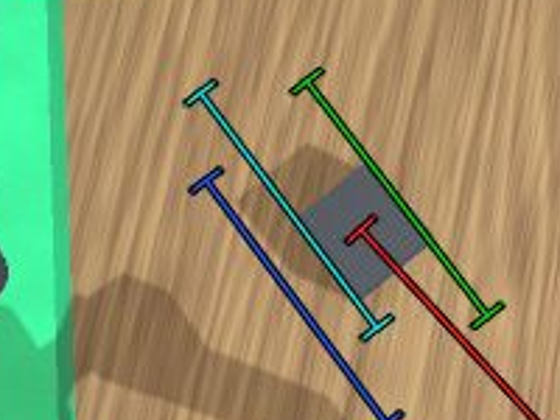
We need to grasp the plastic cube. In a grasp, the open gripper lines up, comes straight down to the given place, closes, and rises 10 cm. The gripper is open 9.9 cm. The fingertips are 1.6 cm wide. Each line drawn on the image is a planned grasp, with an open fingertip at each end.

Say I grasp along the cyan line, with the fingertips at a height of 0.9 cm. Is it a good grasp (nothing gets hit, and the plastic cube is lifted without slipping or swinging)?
No.
